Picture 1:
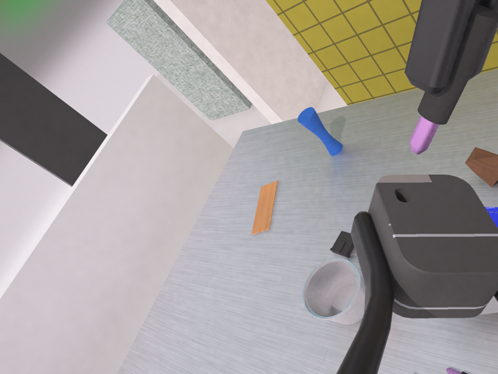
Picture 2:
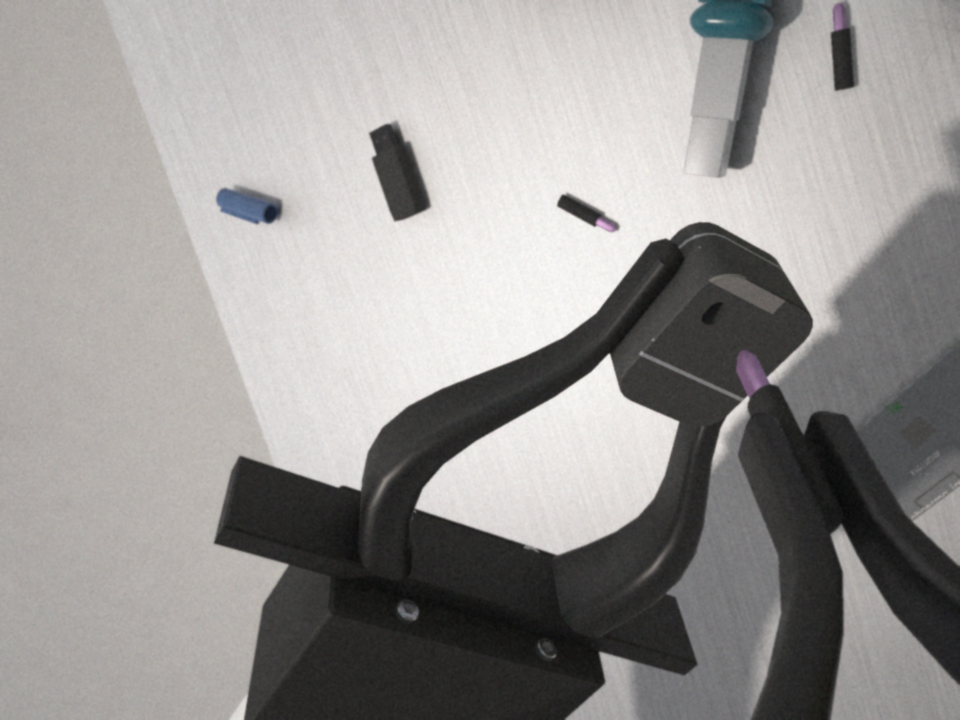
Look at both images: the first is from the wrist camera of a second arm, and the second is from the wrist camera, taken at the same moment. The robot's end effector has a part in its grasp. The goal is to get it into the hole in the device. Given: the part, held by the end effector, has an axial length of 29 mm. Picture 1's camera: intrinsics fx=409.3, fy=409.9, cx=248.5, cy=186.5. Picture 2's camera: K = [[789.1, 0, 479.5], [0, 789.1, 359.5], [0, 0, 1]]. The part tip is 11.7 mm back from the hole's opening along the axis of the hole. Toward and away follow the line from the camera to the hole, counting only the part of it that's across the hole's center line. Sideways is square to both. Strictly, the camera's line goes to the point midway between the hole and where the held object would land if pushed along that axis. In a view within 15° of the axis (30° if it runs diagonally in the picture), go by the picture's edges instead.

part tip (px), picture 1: [415, 151]
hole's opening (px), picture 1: [402, 195]
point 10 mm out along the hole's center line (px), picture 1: [414, 160]
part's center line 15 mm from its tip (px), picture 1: [444, 88]
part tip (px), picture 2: [742, 355]
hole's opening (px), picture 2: [714, 313]
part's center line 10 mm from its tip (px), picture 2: [766, 405]
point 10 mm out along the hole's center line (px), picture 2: [733, 353]
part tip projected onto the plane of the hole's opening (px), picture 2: [720, 308]
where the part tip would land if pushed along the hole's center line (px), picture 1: [401, 191]
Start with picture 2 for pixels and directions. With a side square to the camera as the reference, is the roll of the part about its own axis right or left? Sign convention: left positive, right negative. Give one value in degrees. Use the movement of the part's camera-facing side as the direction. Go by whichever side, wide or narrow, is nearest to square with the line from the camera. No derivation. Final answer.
-30
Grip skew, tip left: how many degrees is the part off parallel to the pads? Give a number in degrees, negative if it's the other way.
3
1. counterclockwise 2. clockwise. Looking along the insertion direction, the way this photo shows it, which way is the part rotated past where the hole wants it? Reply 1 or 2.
1
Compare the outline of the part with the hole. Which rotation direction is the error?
Counterclockwise
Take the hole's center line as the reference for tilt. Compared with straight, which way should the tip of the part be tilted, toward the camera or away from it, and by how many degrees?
Away from the camera, 4°
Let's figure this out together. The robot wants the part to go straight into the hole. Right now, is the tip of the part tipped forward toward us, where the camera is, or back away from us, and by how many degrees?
Forward toward us, 4 degrees.
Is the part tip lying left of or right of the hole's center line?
right
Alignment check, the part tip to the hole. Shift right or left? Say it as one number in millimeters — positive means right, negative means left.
-1
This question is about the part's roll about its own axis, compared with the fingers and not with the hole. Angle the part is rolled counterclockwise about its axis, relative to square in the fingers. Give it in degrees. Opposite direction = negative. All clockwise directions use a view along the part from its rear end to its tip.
0
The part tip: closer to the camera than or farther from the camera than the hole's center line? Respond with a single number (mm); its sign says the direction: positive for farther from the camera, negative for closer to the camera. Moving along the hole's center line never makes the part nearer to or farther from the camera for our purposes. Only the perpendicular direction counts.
-1
